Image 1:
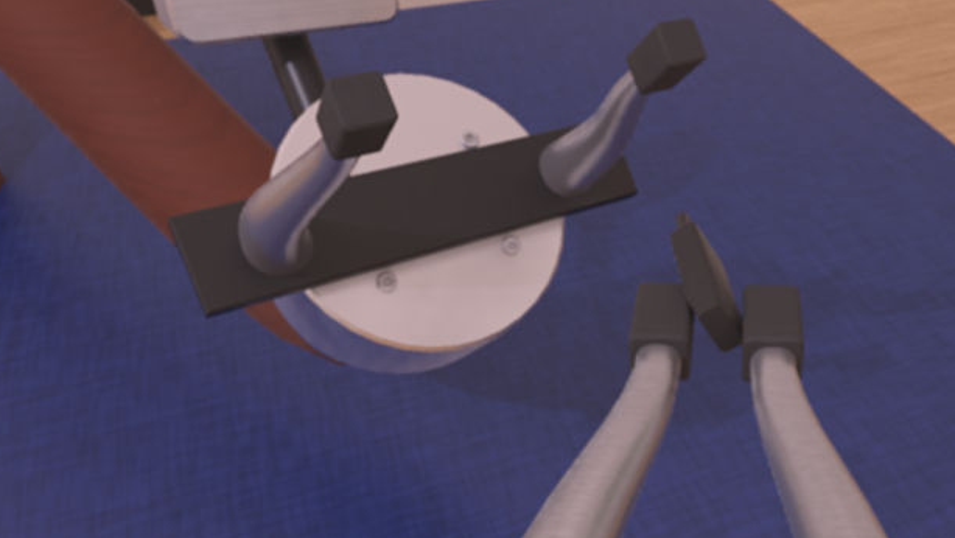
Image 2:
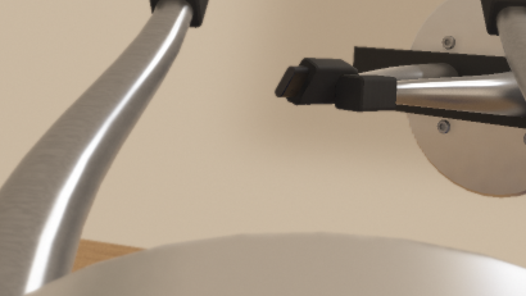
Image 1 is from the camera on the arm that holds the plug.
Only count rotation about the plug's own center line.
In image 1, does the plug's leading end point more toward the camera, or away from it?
Away

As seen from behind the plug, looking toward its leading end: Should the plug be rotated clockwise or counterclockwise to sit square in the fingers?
Clockwise

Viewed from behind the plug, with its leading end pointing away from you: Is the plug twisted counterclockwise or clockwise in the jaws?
Counterclockwise
